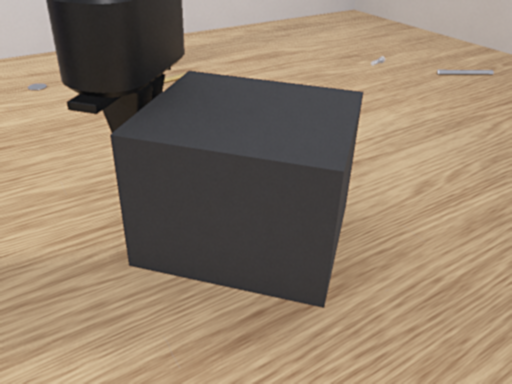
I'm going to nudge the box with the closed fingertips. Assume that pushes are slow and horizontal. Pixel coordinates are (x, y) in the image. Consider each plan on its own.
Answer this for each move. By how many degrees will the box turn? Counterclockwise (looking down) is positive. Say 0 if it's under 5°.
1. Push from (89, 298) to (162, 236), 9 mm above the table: -18
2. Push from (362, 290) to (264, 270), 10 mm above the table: -20
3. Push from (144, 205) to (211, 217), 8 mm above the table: 0
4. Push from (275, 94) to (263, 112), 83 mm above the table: 0
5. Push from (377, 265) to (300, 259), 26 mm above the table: -13
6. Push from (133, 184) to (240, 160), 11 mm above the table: -29
